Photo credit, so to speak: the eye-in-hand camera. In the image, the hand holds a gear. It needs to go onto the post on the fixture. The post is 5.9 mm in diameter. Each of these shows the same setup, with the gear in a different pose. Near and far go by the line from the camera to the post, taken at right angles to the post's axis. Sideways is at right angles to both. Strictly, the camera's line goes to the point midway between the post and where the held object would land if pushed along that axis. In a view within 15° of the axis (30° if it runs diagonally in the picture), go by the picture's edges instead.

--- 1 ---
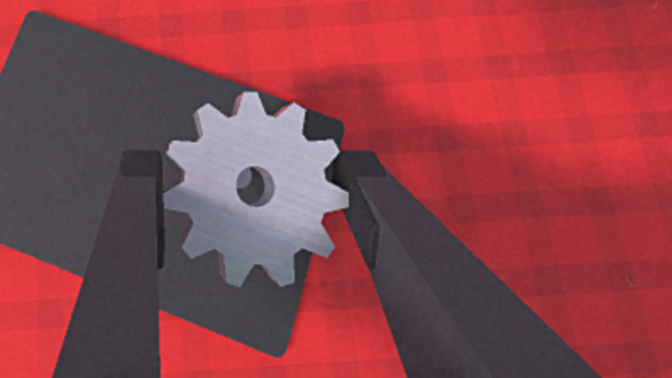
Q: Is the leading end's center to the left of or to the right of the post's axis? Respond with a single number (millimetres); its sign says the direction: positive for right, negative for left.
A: +0.1
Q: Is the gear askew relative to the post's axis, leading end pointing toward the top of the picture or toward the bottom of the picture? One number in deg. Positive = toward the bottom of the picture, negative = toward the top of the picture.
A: -1
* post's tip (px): (239, 175)
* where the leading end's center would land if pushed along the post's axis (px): (240, 184)

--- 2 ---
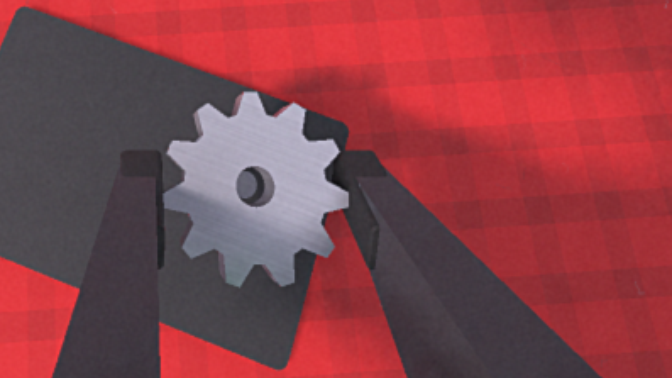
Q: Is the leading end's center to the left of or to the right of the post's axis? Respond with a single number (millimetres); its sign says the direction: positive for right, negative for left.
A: 0.0
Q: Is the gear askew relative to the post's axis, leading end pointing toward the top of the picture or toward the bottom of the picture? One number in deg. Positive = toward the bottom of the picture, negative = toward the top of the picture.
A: 0
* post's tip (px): (243, 184)
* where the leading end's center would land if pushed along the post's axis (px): (243, 184)

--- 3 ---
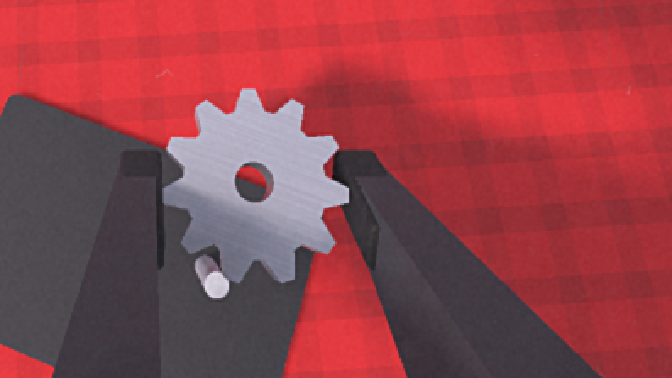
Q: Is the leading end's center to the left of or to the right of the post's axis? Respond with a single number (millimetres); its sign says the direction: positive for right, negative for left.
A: +5.8
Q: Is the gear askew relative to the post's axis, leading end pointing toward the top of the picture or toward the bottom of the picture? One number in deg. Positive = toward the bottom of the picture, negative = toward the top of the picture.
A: +3
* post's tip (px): (216, 285)
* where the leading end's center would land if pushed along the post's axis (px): (236, 184)

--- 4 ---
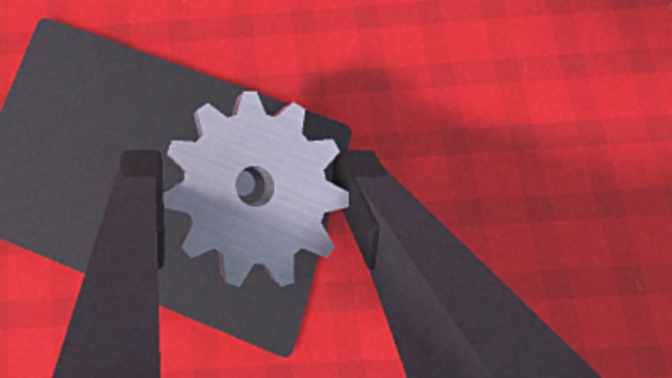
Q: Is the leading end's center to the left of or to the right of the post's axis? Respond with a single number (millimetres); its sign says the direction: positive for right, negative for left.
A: -0.2
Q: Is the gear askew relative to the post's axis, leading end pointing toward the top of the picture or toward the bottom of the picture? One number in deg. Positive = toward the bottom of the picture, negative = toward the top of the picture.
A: 0
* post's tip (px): (242, 182)
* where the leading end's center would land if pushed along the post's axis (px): (241, 183)

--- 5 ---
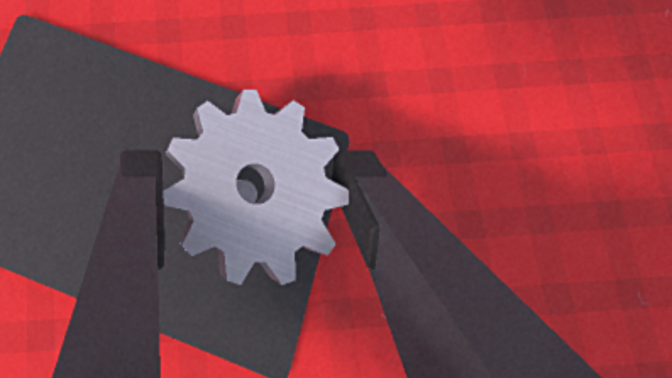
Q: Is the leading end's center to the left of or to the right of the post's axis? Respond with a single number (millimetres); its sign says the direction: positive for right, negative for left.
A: 0.0
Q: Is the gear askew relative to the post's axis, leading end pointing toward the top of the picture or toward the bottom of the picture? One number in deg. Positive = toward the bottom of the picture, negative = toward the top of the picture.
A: +2
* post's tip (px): (244, 193)
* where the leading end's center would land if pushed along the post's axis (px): (243, 184)

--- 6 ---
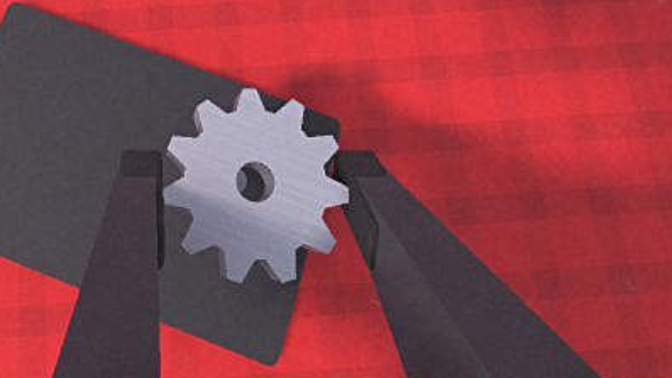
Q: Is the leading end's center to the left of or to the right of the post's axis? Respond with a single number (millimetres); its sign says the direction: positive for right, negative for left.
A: +2.4
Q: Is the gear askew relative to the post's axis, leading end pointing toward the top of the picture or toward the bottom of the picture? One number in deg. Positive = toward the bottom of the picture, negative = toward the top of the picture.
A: +5
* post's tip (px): (233, 180)
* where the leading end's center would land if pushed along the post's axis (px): (244, 184)

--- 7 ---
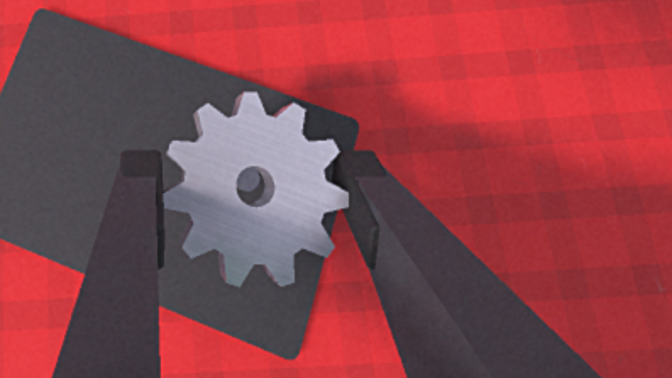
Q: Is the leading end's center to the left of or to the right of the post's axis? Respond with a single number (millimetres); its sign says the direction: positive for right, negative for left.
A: -0.8
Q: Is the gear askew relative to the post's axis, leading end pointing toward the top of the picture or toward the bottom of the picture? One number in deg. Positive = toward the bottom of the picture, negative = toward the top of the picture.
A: 0
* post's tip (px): (247, 177)
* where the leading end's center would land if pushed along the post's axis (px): (243, 183)

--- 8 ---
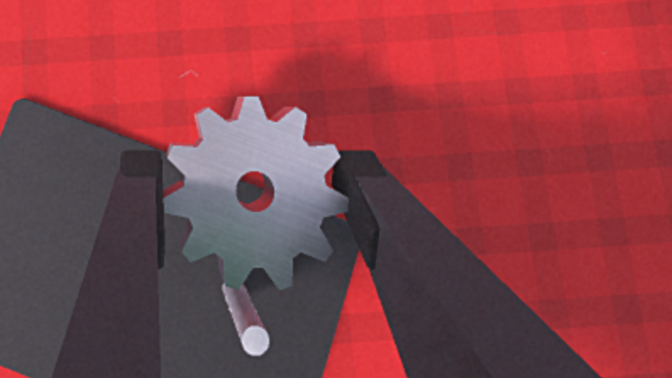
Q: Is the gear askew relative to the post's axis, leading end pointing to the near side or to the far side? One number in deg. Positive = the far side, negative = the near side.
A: +2
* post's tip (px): (255, 340)
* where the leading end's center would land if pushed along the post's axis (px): (244, 182)
